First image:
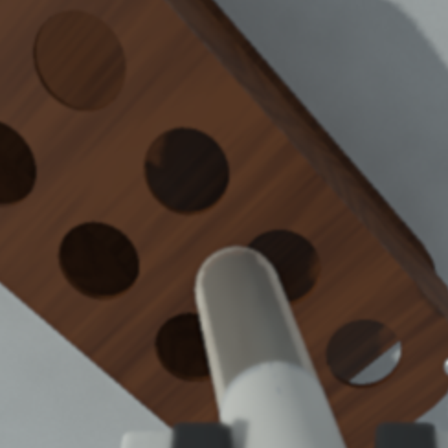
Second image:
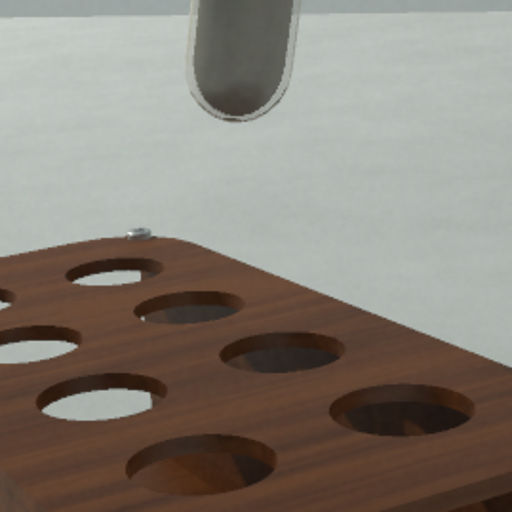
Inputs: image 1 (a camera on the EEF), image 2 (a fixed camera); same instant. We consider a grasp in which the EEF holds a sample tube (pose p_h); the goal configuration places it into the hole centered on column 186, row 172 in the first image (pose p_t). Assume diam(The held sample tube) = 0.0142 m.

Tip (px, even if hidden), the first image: (232,274)
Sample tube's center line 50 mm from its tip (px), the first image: (276,420)
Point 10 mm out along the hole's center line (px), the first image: (181,188)
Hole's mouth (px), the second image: (189,306)
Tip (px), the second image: (232,120)
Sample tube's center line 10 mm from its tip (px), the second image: (241,43)
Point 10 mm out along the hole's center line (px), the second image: (184,241)
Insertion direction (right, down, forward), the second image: [0.09, 0.92, 0.39]
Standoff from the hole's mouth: 29 mm
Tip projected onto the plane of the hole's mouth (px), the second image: (243,326)
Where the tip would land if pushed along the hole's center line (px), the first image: (242,219)

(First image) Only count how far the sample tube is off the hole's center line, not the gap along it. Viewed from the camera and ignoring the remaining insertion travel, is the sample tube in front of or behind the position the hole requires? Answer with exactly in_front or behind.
behind

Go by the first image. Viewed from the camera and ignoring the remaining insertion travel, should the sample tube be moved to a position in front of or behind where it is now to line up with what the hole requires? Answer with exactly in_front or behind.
in_front

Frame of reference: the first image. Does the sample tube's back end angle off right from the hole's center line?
Yes

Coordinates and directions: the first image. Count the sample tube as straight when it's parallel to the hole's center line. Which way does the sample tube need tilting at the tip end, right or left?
Right
